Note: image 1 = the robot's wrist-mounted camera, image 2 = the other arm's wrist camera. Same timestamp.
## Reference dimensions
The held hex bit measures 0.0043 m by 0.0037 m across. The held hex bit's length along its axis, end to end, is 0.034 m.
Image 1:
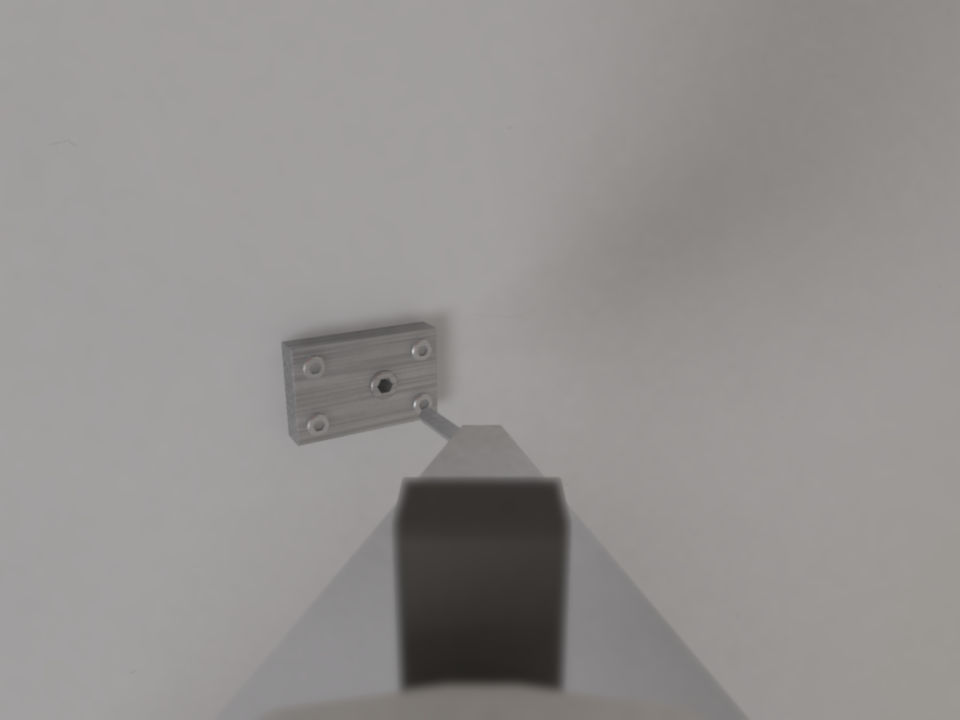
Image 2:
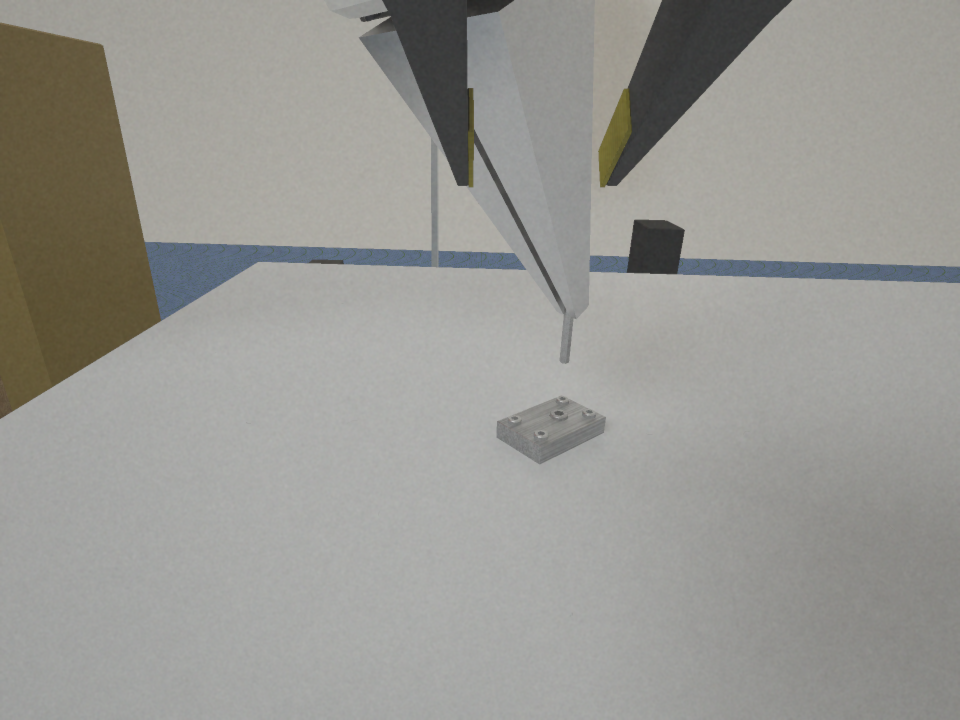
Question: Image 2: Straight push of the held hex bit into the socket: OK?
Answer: Yes. It's lined up and straight, so guide it straight in.
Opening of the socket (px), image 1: (385, 385)
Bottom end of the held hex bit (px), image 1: (425, 414)
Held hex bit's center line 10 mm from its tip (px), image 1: (444, 427)
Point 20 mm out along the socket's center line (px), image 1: (416, 408)
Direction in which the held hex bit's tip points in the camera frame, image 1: [-0.51, -0.25, 0.82]
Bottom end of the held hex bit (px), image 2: (564, 362)
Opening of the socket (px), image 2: (559, 413)
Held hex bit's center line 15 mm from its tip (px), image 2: (567, 329)
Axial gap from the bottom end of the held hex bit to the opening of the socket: 25.2 mm
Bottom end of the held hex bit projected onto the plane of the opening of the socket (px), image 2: (559, 413)
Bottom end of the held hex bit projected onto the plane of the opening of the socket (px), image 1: (385, 385)
